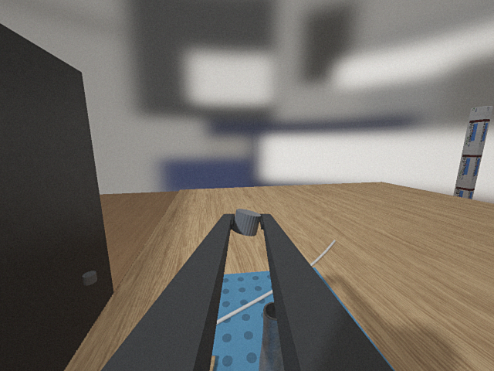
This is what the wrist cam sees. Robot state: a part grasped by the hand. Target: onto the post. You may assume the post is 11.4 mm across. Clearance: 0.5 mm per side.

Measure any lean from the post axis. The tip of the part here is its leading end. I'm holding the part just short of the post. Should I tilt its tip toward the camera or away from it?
Away from the camera.
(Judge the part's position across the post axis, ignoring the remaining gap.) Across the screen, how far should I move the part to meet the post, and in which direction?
17.8 mm to the right
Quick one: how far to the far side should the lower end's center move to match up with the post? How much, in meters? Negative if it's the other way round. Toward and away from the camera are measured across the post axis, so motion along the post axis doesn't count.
-0.0350
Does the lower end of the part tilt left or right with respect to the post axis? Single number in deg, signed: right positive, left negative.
-13
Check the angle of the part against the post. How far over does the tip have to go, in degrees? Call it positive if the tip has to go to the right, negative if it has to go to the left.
+13°
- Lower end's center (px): [244, 231]
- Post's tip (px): [274, 310]
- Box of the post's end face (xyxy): [263, 301, 286, 320]
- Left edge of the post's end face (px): [263, 309]
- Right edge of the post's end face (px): [286, 310]
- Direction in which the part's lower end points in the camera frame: [-0.24, 0.97, 0.06]
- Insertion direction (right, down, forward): [0.00, 0.98, 0.19]
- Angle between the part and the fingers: 100°
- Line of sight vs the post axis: 47°
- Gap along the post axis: 0.0256 m
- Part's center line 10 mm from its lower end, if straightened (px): [244, 216]
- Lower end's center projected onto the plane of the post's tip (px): [244, 267]
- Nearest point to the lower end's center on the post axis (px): [276, 263]
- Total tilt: 15°
